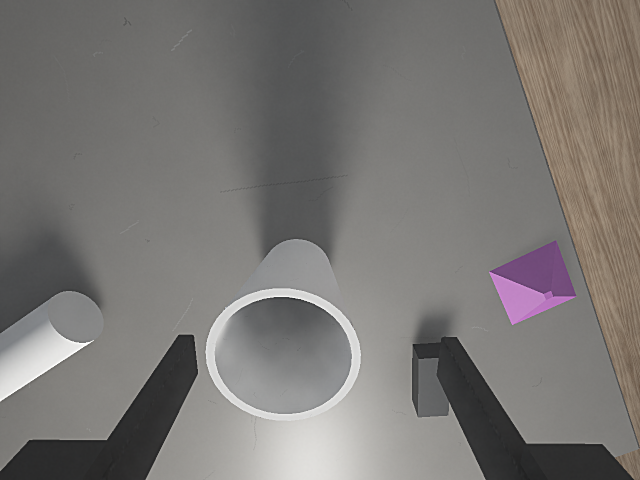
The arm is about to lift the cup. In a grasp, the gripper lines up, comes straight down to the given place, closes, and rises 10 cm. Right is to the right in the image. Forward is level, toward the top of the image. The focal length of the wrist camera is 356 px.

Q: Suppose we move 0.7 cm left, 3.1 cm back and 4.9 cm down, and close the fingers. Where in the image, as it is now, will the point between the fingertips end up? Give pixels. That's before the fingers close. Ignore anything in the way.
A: [303, 348]

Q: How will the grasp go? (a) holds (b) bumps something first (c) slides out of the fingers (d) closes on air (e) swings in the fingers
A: a

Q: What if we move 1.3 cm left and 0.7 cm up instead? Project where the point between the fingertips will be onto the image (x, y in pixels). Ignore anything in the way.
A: [275, 366]

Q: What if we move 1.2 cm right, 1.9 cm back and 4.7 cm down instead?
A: [344, 329]
